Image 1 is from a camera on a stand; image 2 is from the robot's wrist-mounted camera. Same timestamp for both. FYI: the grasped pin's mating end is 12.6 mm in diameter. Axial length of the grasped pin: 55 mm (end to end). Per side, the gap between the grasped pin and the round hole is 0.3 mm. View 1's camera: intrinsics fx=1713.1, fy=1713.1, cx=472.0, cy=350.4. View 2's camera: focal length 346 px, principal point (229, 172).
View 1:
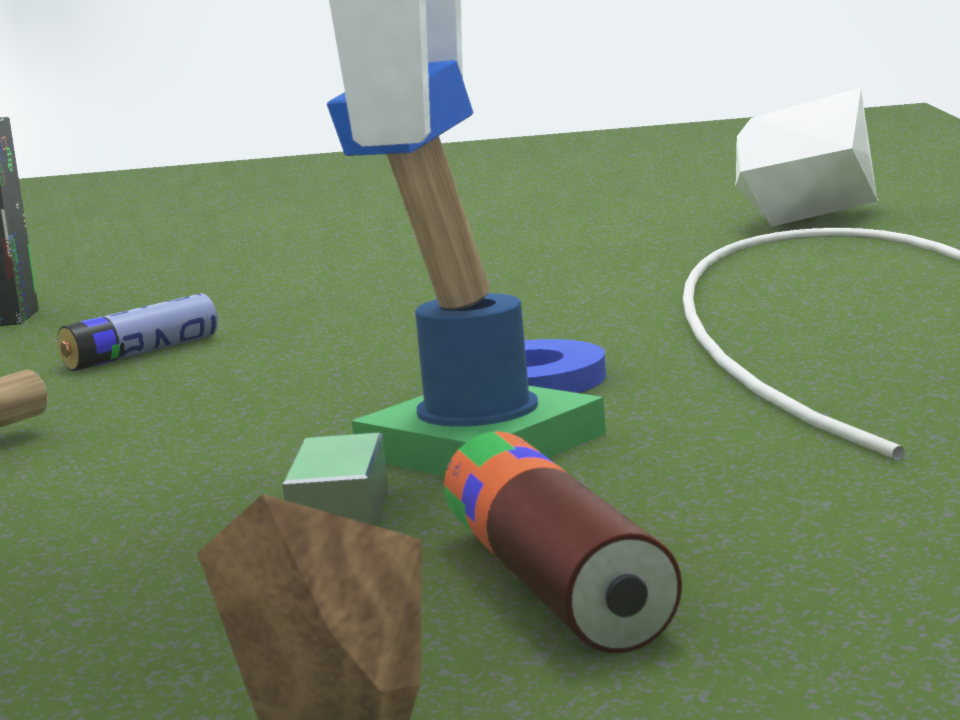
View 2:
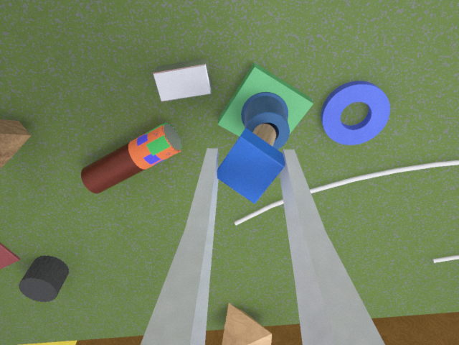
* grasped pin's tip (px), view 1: (465, 299)
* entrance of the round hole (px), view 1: (467, 304)
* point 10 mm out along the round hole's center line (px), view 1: (464, 263)
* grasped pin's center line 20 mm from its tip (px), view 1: (439, 222)
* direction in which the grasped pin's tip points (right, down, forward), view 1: [0.30, 0.88, 0.37]
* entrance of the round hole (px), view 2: (267, 133)
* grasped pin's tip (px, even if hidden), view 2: (264, 134)
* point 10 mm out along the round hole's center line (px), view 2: (268, 141)
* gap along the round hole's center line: 1.6 mm
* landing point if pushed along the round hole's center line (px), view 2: (264, 133)
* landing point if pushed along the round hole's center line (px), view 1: (466, 306)

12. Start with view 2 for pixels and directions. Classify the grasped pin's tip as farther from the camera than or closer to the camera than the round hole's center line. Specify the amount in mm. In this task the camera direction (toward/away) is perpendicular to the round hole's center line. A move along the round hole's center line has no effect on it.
0.3 mm closer

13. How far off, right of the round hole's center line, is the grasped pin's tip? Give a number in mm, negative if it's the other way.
-1.4

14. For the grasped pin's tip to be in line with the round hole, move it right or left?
right

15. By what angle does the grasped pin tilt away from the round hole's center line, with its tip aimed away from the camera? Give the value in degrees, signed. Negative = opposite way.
12

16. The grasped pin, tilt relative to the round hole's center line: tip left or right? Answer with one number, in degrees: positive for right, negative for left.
9

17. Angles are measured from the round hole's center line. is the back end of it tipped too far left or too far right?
left

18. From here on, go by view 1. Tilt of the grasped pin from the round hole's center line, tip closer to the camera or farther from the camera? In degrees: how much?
9° farther
